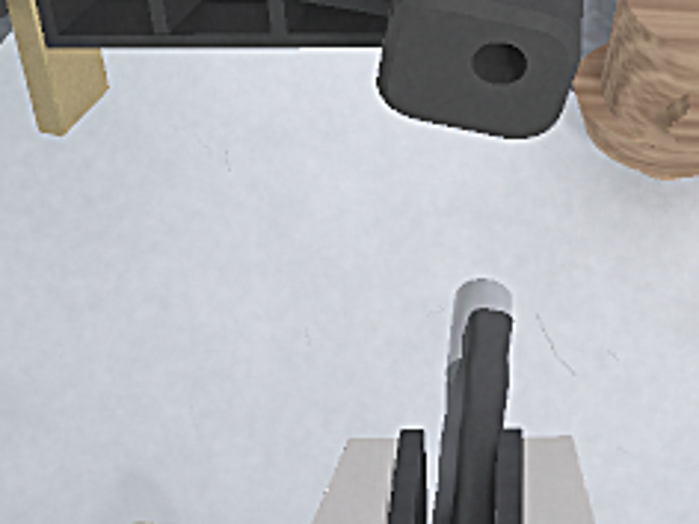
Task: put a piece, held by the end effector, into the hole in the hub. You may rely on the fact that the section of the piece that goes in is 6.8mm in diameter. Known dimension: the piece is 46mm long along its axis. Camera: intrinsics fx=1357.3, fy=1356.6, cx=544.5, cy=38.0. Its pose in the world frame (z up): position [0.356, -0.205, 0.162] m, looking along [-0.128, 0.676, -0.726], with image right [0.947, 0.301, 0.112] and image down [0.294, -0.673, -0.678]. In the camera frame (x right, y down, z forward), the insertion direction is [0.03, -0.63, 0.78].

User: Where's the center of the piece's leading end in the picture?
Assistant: (483, 297)

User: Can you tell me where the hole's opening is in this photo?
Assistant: (499, 63)

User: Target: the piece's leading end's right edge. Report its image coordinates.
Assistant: (513, 299)

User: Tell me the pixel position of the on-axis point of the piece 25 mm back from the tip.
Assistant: (467, 489)

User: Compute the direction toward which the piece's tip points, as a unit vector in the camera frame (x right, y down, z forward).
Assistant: [0.03, -0.63, 0.77]

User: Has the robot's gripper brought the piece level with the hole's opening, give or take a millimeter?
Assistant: No

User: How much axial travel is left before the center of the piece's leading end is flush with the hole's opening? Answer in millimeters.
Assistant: 29.7 mm

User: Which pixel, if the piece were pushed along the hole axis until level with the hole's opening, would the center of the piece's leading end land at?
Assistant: (499, 123)

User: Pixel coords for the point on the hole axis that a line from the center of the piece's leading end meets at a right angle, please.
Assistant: (483, 235)

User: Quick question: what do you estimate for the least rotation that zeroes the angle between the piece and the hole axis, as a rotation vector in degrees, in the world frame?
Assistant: [0, 0, 0]

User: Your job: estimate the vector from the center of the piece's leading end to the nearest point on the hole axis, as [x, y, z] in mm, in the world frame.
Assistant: [-1.2, 1.1, 10.3]

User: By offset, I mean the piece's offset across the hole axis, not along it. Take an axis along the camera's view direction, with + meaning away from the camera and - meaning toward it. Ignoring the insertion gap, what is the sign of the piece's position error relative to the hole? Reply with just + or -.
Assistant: +

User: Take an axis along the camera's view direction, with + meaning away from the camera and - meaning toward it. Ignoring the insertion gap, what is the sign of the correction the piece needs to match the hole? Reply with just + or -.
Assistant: -

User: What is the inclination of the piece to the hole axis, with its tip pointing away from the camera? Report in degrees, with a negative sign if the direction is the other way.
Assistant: 0

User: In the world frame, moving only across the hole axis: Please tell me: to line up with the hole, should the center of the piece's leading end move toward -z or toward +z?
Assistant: +z

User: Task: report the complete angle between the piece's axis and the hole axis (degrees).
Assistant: 0°
